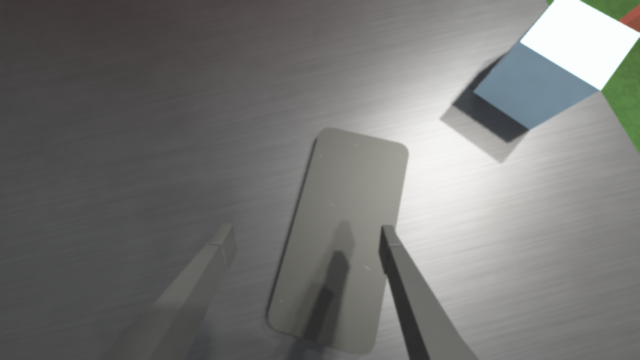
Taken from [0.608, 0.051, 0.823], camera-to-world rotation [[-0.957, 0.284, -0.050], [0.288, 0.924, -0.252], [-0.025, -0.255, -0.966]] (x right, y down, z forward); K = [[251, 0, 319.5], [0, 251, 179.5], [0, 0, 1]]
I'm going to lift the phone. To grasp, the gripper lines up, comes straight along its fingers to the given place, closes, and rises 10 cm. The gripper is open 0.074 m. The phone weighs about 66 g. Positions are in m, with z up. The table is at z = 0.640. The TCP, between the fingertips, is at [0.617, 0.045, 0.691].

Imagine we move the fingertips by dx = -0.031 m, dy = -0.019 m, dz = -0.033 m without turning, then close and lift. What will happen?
The fingers miss it, and close on air.

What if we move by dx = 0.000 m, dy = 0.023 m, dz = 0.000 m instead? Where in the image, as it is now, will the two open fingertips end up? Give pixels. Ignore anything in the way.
[245, 283] and [395, 285]

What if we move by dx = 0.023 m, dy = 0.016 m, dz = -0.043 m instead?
[229, 274] and [341, 276]

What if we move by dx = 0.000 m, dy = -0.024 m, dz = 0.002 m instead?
[224, 192] and [364, 193]
